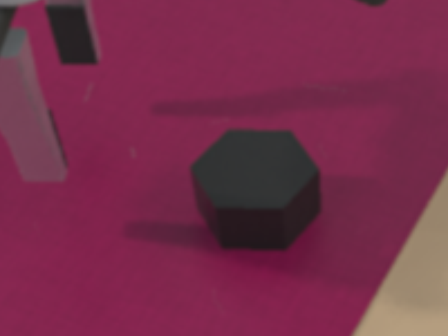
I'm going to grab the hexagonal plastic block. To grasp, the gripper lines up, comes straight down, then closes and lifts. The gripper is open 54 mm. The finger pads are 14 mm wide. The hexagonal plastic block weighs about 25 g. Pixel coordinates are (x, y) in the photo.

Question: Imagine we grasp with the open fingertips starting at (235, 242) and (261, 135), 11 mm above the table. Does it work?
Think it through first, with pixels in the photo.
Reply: Way in: clear.
The fingers overlap it by 10 mm from their tips.
Width at the pads: 39 mm
Once gripped, the pads press on it head-on.
Weight: about 25 g
Center of mass: (256, 189), 3 mm horizontally from the middle of where it's gripped
The pads can hold that.
Answer: Yes
